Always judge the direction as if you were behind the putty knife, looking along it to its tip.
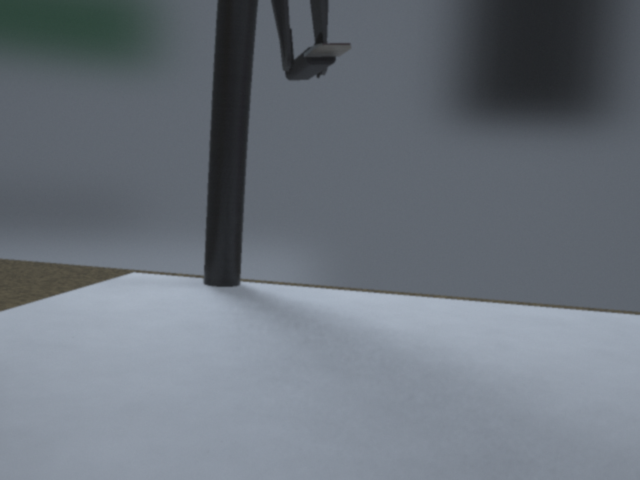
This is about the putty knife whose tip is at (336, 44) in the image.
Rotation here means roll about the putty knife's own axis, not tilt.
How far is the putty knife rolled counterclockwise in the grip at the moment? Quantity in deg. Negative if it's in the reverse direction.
-7
